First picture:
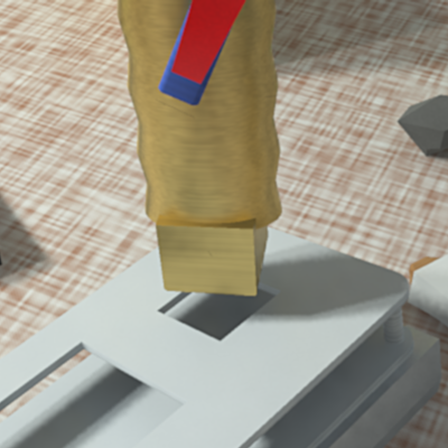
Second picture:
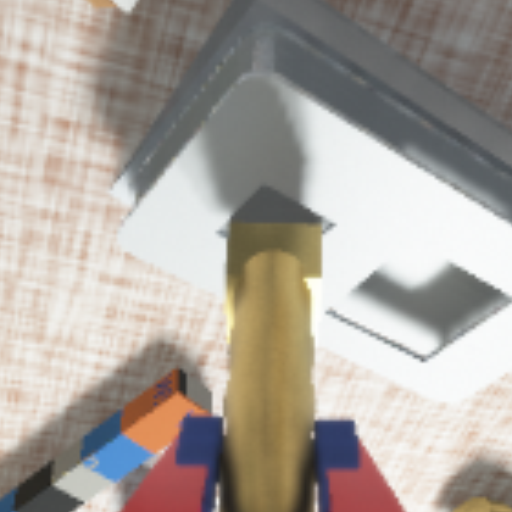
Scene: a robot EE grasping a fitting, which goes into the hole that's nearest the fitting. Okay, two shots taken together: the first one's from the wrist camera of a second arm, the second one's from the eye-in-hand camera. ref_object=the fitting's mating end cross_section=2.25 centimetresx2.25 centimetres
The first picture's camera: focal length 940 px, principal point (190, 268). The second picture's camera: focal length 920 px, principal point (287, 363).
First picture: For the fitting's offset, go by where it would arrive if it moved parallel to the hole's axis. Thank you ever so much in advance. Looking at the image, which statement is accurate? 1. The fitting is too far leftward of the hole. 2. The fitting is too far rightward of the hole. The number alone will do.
2
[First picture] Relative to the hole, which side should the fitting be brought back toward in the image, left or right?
Left
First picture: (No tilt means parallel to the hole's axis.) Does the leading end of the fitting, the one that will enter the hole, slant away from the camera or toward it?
away
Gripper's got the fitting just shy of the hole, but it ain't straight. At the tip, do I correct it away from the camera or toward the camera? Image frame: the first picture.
Toward
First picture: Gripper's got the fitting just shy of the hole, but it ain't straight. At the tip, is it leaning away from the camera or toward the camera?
Away
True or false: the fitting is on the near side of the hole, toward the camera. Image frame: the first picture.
True
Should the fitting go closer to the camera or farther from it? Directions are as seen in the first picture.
Farther
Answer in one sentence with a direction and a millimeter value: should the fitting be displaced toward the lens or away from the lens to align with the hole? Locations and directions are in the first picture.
It should be displaced 1 mm away from the lens.
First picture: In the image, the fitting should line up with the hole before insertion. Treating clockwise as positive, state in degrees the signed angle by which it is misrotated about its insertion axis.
-34°
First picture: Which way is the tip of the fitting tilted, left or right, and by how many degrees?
Left, 6 degrees
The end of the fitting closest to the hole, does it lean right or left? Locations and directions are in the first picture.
It leans left.
